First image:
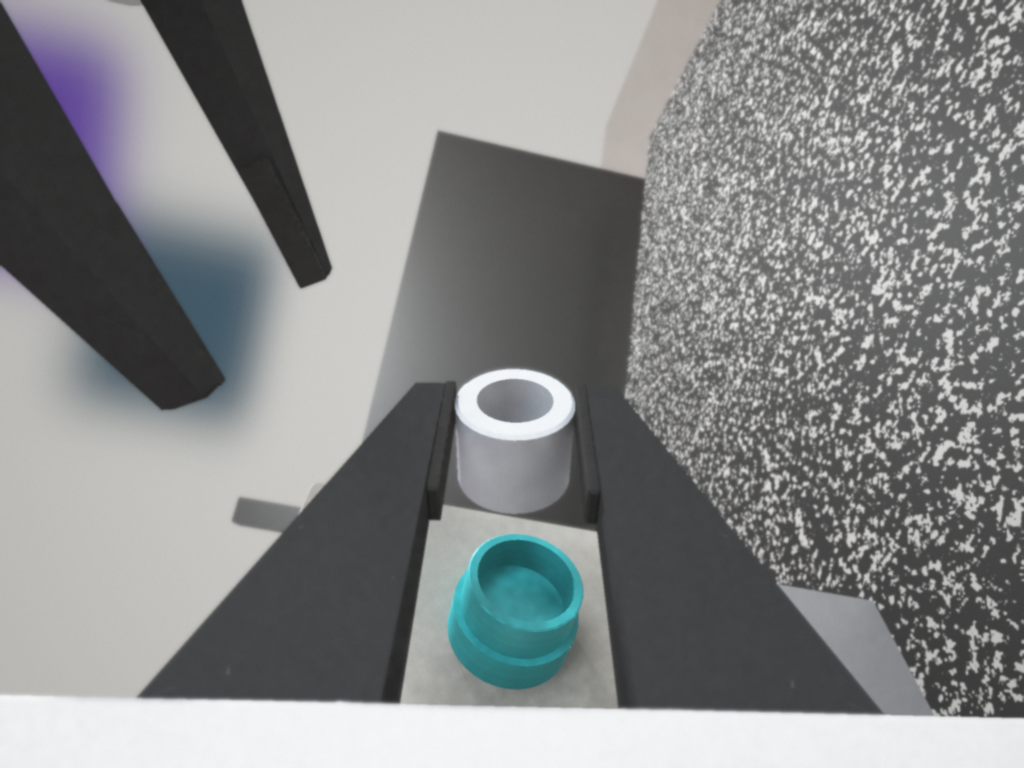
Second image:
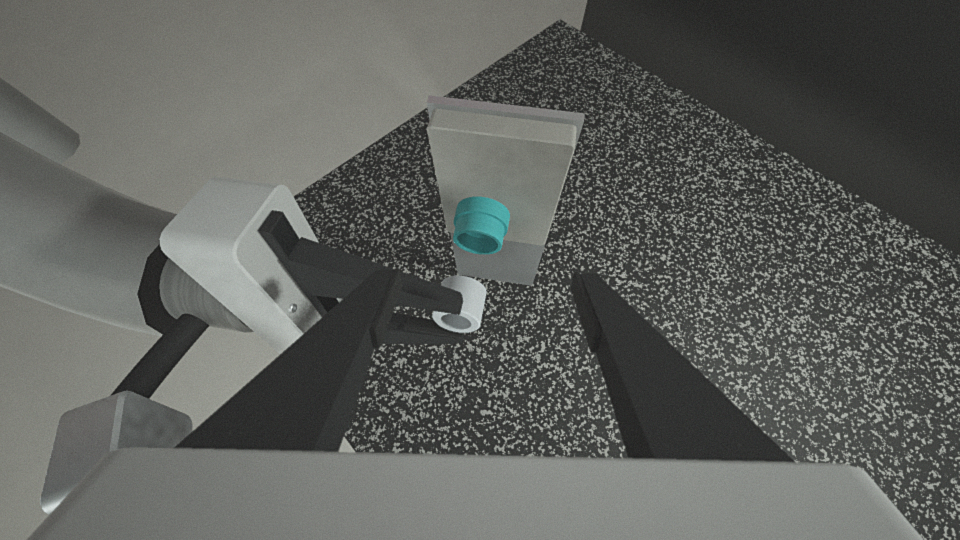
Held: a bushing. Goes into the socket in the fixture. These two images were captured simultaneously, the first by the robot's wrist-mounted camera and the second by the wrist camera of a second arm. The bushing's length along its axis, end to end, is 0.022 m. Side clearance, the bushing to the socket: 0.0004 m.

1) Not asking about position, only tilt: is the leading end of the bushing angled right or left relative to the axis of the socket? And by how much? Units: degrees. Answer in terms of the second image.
right, 2 deg
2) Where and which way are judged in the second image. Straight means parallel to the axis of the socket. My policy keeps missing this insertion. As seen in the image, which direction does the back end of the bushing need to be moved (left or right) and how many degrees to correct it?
Right, 2 degrees
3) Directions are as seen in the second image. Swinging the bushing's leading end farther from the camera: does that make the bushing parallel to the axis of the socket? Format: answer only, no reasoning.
no
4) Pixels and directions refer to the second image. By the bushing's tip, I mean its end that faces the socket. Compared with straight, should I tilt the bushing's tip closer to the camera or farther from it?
Closer to the camera.
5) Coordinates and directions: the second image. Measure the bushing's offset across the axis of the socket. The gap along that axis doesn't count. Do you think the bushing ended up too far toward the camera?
Yes
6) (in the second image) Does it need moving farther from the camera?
Yes.
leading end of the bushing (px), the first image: (513, 473)
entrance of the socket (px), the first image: (526, 578)
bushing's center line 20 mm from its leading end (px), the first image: (515, 406)
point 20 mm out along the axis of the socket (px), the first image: (543, 528)
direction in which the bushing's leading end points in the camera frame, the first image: [-0.01, 0.83, 0.55]
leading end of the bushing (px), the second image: (463, 289)
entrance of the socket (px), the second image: (477, 243)
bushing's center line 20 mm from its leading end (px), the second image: (456, 319)
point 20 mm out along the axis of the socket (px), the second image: (471, 270)
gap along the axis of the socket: 37.4 mm
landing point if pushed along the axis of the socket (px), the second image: (475, 233)
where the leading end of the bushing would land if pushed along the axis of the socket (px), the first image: (484, 574)
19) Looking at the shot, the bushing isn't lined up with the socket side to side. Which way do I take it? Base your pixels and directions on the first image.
Right
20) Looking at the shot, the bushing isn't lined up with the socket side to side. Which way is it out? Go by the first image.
Left
